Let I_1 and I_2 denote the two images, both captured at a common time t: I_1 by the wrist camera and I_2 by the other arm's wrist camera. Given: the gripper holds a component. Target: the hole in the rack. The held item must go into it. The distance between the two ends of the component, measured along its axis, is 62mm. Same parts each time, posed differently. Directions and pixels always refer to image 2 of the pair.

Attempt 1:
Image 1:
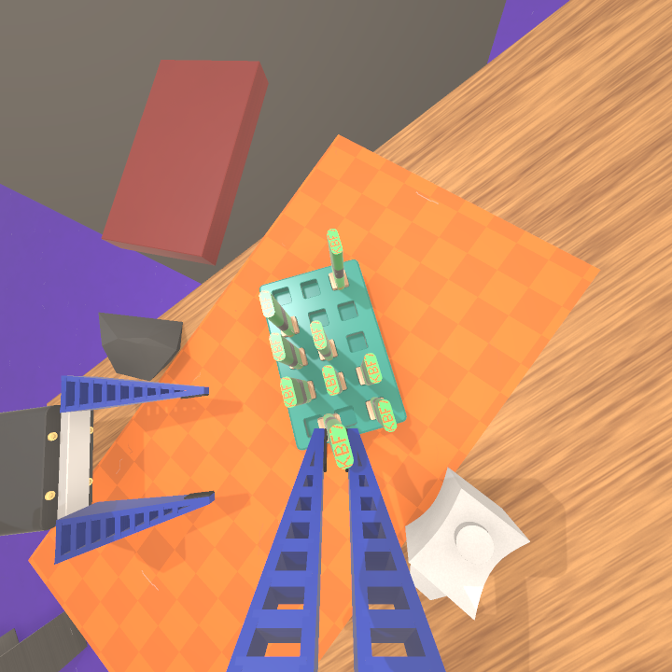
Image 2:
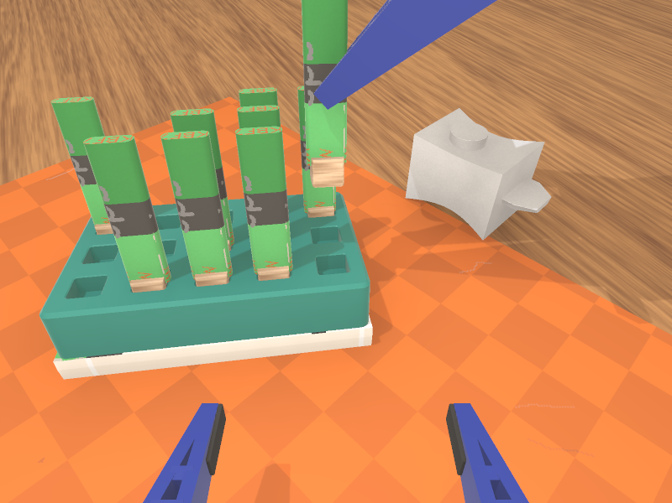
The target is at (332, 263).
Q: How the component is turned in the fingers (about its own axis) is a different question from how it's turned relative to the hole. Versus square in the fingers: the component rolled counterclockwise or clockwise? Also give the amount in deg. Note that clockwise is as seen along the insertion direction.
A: counterclockwise, 15°

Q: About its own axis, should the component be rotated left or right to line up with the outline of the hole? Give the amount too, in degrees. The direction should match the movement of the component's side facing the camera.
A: right, 1°

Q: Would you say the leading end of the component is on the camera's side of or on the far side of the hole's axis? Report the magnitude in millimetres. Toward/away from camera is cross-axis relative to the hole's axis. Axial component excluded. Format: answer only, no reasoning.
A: far side, 12.2 mm
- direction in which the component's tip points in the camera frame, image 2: [0.00, 0.88, 0.47]

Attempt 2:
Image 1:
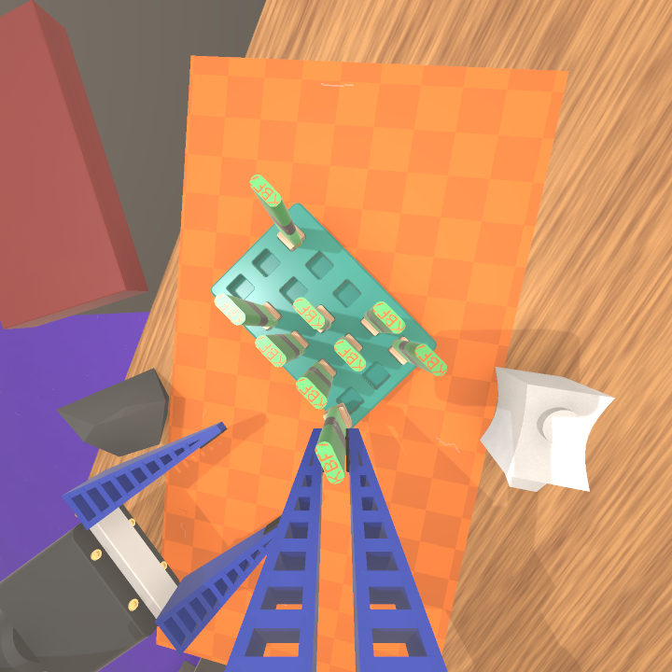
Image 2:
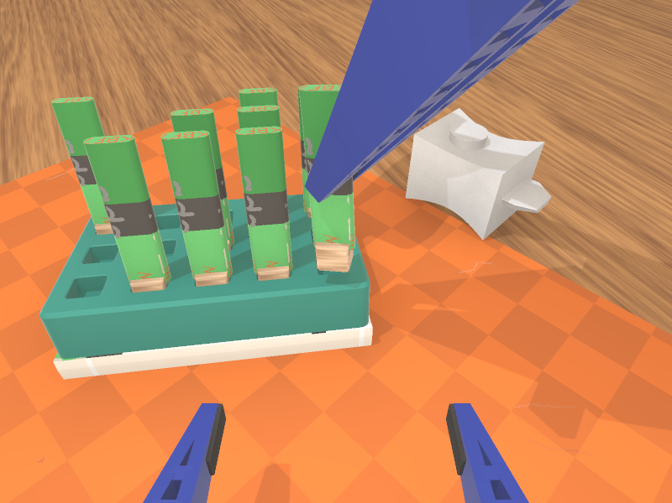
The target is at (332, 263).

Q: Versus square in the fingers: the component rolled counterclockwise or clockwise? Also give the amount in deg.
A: counterclockwise, 26°

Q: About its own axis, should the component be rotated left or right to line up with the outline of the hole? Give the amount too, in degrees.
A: right, 19°

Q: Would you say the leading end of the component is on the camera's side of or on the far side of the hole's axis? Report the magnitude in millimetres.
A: camera's side, 9.1 mm
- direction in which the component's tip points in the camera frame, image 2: [0.05, 0.82, 0.57]

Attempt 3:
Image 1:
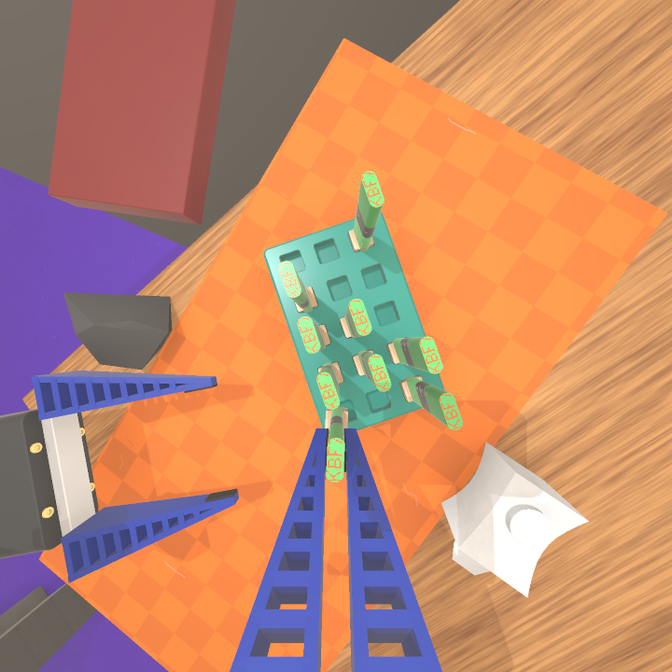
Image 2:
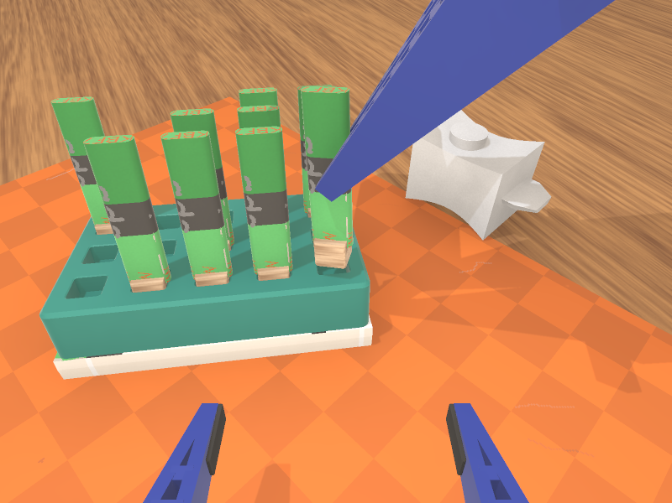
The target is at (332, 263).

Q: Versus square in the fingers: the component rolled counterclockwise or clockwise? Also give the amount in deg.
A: clockwise, 3°

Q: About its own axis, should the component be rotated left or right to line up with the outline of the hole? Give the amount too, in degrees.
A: right, 22°

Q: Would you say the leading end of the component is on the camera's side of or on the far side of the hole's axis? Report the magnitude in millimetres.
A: camera's side, 4.3 mm
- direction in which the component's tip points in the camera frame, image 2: [0.04, 0.81, 0.58]

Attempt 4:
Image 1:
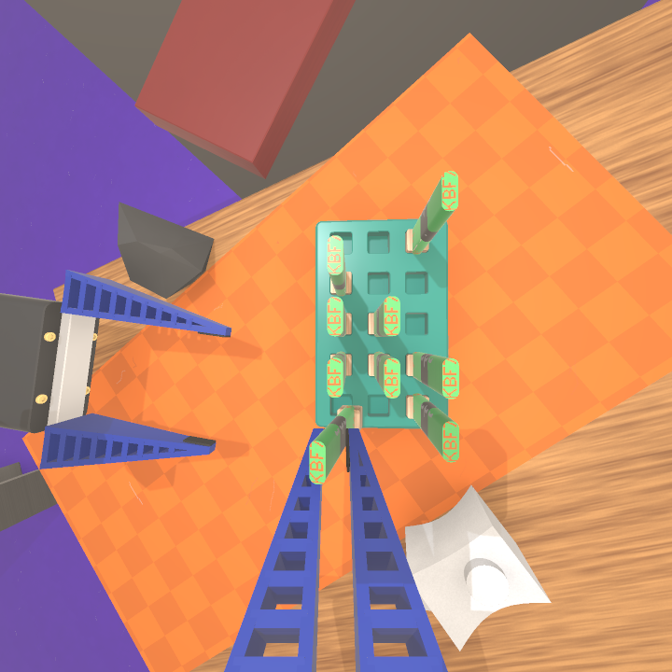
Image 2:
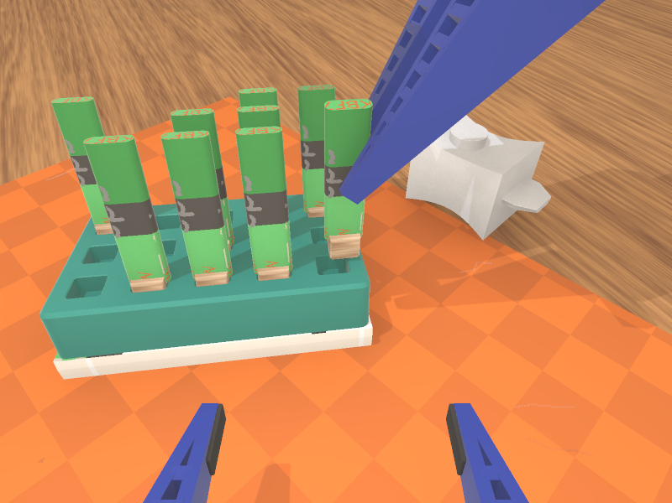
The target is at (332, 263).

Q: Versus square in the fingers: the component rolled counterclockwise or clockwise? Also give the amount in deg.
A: 0°

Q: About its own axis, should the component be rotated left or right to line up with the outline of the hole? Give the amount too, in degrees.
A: 0°

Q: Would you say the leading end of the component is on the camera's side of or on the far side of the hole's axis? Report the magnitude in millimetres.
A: far side, 6.8 mm
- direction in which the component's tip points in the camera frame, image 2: [-0.02, 0.69, 0.72]
